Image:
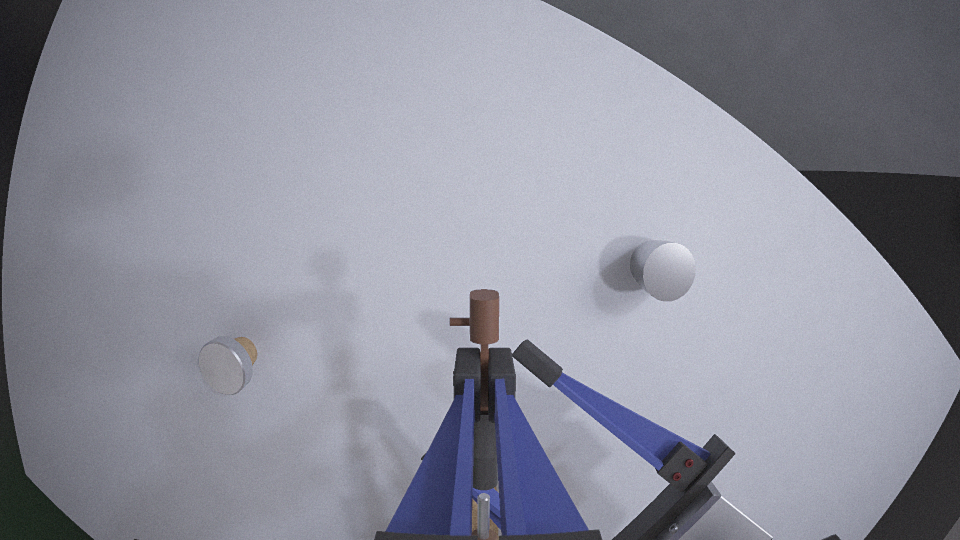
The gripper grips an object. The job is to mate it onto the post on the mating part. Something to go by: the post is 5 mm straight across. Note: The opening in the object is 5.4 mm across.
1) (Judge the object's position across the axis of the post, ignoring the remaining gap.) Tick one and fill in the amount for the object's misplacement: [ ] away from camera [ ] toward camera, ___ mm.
Toward camera, 4.0 mm

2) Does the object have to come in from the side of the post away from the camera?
No

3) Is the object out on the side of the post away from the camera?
No
